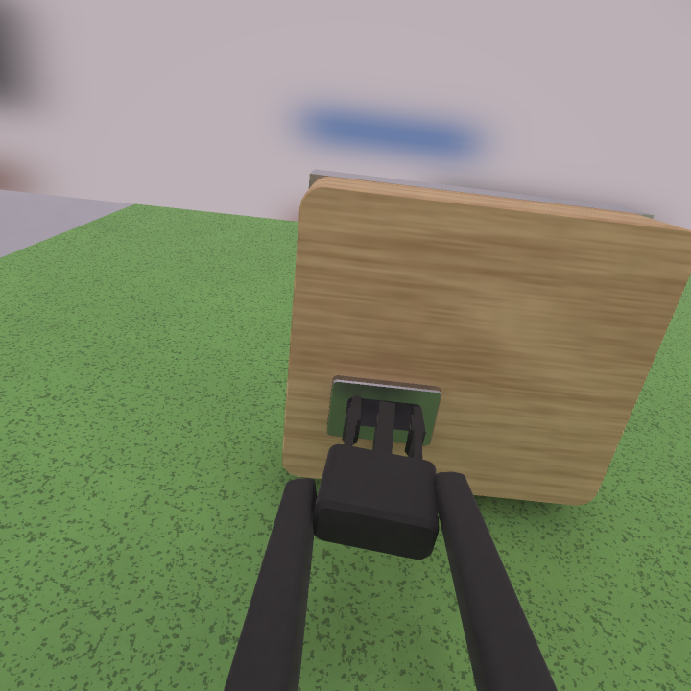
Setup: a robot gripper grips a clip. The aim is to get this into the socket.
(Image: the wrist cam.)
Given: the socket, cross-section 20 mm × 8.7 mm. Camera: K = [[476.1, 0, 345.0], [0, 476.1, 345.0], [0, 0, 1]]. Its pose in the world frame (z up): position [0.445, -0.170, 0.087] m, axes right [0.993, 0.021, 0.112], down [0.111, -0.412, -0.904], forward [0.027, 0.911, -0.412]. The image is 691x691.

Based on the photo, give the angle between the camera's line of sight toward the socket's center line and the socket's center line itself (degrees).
33 degrees
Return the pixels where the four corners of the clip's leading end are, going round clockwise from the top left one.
(354, 394), (422, 407), (415, 431), (349, 419)
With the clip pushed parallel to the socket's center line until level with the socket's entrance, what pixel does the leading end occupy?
(384, 400)
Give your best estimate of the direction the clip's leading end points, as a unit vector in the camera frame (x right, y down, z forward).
[0.13, -0.46, 0.88]
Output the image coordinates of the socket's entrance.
(382, 414)
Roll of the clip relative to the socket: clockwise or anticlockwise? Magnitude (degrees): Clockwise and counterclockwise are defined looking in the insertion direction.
Clockwise, 1 degree
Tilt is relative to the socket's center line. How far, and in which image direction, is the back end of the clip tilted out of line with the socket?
7° to the left
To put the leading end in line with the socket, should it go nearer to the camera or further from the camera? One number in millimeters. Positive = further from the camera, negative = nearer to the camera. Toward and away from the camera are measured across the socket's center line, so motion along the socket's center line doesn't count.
4
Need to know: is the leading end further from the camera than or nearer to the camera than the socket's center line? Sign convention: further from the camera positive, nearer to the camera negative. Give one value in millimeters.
-4
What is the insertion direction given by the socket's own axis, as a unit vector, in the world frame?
[0.00, 1.00, 0.00]
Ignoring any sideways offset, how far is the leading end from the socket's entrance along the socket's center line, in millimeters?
7 mm
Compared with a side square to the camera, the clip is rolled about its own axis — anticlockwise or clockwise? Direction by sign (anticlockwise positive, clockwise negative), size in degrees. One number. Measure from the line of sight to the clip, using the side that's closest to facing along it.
-5
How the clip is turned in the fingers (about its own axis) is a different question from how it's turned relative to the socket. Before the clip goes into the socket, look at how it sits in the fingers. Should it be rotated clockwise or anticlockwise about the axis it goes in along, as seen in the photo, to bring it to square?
It should be rotated anticlockwise.
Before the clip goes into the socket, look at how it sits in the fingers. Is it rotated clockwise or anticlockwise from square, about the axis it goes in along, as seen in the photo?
It's rotated clockwise from square.
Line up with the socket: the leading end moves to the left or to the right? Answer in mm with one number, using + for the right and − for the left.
-1
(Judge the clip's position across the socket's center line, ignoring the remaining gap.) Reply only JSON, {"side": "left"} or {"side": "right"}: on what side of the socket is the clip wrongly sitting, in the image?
{"side": "right"}
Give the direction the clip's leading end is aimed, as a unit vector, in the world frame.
[0.10, 0.99, 0.07]
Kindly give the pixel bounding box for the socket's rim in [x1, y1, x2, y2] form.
[344, 396, 422, 431]
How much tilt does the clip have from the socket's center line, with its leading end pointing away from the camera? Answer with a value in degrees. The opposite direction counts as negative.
-3
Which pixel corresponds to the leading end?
(385, 413)
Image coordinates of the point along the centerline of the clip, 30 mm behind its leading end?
(376, 502)
